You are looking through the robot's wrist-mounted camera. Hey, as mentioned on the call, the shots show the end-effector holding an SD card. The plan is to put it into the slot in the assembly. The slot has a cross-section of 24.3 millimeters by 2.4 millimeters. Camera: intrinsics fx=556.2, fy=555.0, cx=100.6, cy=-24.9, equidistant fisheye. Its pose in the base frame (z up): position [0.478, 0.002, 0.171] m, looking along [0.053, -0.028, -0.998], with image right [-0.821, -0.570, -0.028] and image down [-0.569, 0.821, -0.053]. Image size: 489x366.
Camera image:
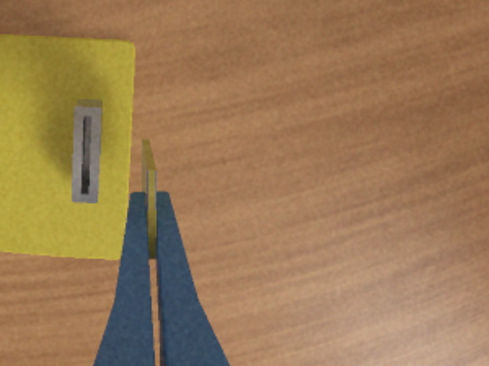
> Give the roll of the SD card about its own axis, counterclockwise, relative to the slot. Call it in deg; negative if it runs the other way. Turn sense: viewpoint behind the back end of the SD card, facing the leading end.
3
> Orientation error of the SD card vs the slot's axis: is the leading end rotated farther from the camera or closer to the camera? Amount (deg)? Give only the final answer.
0 degrees
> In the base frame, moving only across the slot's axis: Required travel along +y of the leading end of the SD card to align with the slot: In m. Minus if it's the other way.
0.0046
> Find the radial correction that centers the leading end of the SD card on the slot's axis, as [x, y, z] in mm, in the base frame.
[18.1, 4.6, 0.0]
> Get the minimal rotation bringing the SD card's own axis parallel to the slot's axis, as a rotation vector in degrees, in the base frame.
[0, 0, 0]
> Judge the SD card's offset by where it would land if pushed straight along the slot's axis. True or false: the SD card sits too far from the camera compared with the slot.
True
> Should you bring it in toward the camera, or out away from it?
In toward the camera
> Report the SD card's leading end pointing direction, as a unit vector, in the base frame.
[0.00, 0.00, -1.00]
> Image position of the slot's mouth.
(86, 156)
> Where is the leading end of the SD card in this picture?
(145, 177)
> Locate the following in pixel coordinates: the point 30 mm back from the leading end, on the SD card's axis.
(151, 213)
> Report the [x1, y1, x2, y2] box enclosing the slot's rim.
[80, 116, 91, 194]
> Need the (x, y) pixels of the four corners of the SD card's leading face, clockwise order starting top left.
(141, 138), (149, 138), (148, 214), (141, 214)
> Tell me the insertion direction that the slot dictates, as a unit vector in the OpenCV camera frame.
[0.03, 0.05, 1.00]
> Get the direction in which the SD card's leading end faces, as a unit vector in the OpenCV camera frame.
[0.03, 0.05, 1.00]
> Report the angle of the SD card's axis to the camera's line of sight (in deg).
18 degrees
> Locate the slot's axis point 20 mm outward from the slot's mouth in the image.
(82, 176)
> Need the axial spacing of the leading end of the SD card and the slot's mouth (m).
0.0001 m
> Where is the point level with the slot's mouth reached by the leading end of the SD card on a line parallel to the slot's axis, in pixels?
(145, 177)
